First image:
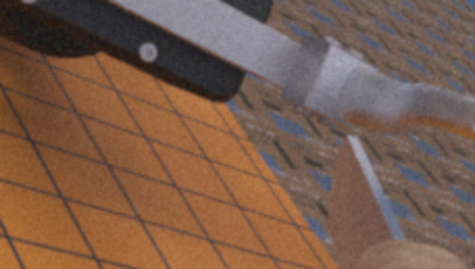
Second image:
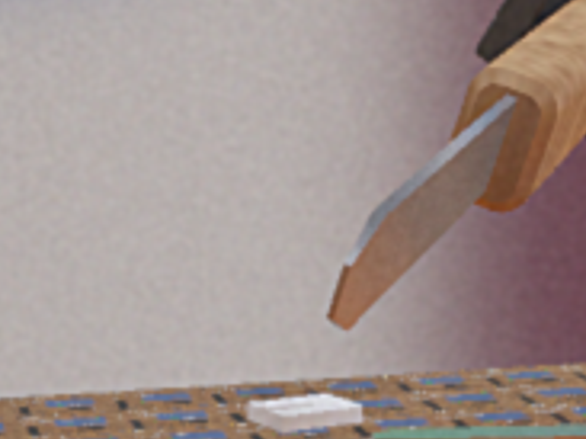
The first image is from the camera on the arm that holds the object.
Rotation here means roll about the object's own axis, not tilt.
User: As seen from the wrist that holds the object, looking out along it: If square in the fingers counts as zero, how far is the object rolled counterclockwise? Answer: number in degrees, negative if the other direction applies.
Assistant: -14

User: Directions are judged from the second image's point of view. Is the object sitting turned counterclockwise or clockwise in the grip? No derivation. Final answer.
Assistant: counterclockwise

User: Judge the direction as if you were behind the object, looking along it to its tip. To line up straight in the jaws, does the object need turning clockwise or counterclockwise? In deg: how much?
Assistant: 14° counterclockwise
